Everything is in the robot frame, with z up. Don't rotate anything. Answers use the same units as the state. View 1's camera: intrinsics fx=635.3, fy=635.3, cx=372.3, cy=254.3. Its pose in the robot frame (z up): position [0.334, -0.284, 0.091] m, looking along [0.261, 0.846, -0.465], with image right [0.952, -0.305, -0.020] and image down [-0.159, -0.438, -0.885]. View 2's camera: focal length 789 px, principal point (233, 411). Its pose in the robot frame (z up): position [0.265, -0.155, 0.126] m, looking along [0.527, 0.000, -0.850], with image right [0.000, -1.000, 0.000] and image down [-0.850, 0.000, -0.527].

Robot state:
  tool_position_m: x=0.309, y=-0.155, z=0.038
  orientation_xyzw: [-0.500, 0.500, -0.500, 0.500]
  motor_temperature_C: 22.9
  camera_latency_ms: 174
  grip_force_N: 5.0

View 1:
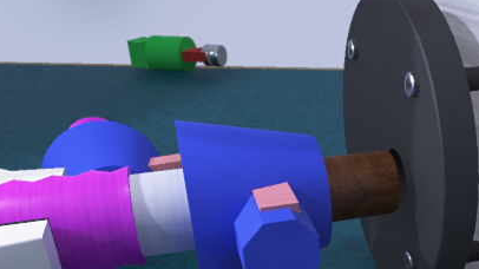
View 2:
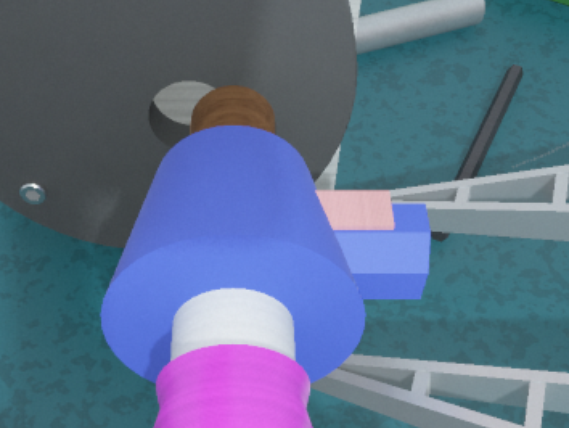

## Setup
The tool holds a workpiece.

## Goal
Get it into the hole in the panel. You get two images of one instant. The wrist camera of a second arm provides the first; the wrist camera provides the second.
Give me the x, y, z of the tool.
x=0.309, y=-0.155, z=0.038
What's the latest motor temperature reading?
22.9 C
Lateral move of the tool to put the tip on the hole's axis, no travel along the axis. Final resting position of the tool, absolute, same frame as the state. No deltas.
x=0.309, y=-0.148, z=0.035
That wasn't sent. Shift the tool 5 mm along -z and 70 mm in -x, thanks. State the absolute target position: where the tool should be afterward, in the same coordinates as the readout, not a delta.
x=0.239, y=-0.155, z=0.033
